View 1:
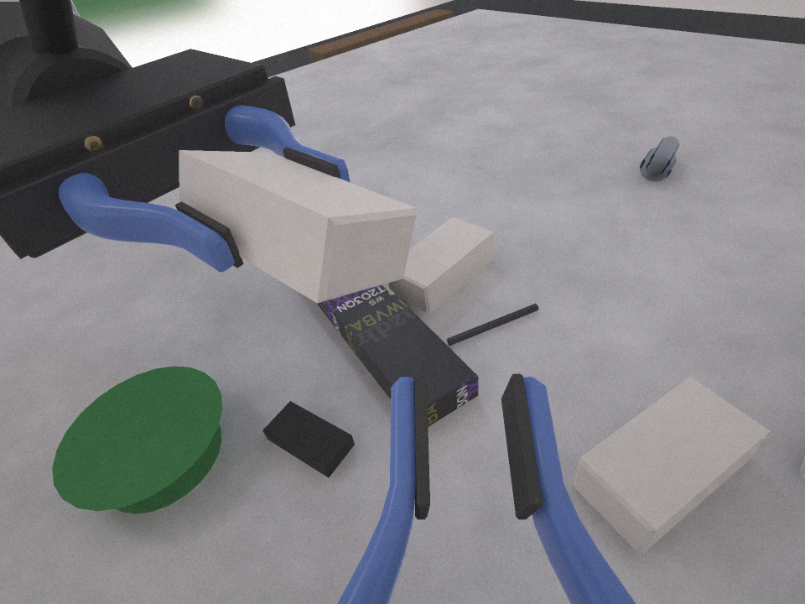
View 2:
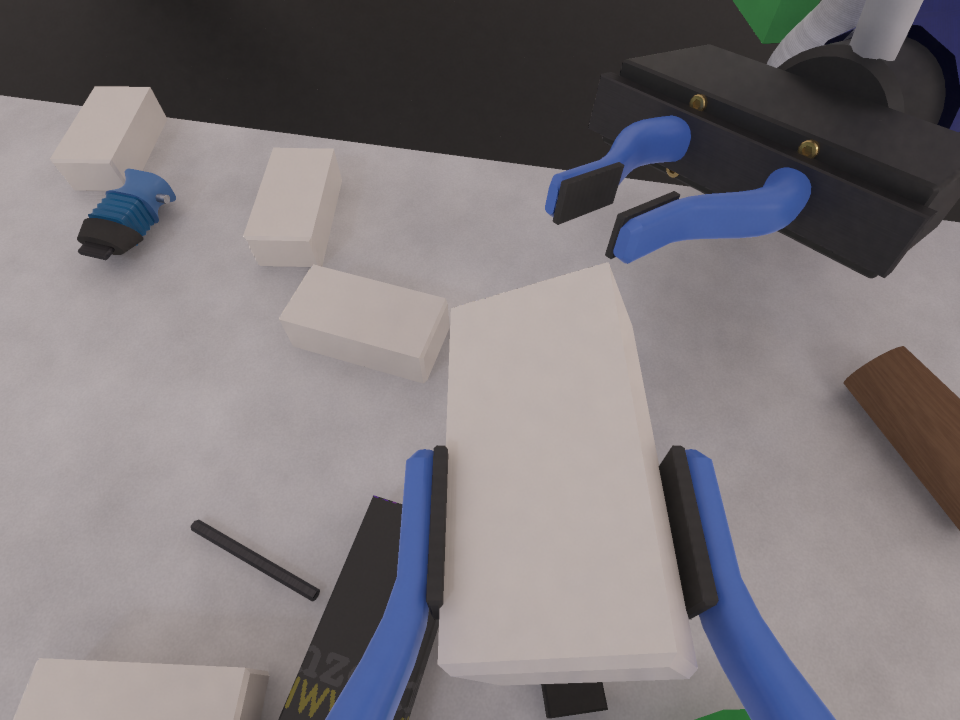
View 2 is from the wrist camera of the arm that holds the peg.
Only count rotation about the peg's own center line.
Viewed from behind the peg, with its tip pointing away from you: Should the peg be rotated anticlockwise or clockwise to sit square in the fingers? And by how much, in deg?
24 degrees clockwise
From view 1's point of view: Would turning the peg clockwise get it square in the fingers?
no
